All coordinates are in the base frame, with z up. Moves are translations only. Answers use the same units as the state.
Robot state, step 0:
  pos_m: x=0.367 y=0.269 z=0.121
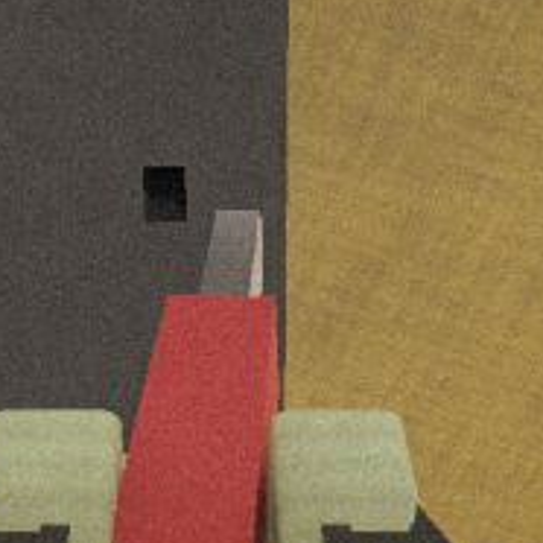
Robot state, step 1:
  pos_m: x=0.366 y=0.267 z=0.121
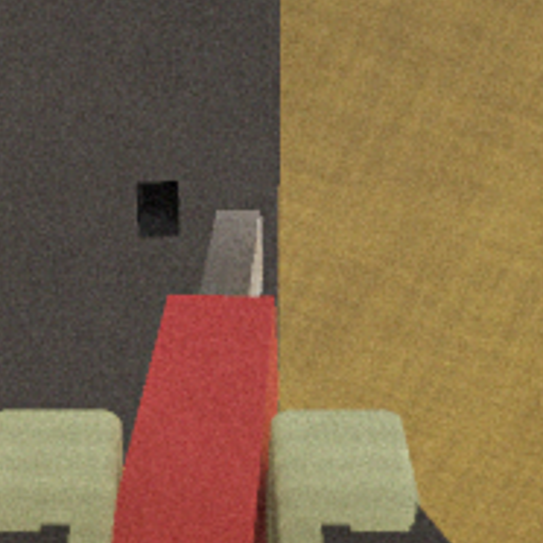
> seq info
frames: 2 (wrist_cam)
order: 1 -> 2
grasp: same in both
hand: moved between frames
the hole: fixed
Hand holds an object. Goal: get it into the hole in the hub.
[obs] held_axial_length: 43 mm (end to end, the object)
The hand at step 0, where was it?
x=0.367 y=0.269 z=0.121

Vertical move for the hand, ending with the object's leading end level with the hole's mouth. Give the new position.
x=0.366 y=0.267 z=0.105

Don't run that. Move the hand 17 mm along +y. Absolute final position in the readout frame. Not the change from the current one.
x=0.366 y=0.284 z=0.121
